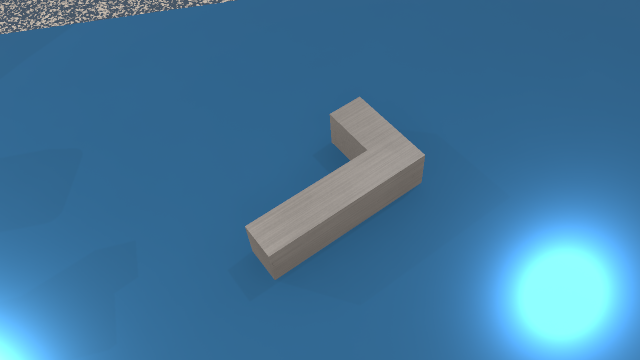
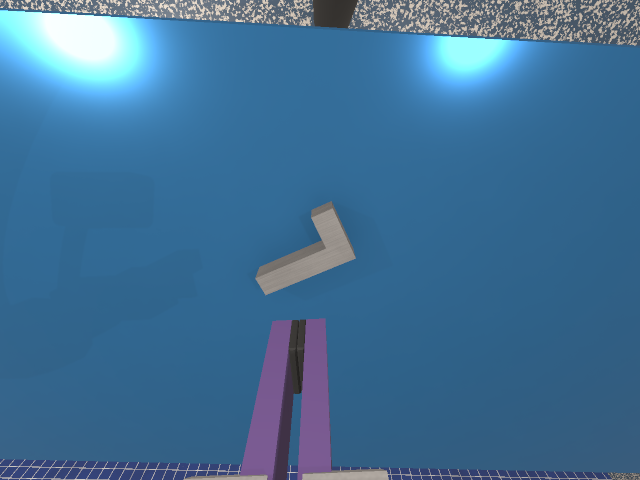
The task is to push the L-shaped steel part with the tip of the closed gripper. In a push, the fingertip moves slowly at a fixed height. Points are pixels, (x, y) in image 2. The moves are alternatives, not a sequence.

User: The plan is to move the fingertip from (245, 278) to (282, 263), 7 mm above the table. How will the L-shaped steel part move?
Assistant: It slides along with almost no turn.

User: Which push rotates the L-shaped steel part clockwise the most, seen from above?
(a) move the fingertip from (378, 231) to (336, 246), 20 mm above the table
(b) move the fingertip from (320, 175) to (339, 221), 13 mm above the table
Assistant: (b)

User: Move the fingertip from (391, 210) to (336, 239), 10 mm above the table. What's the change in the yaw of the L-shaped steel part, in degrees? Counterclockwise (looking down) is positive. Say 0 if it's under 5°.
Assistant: 0
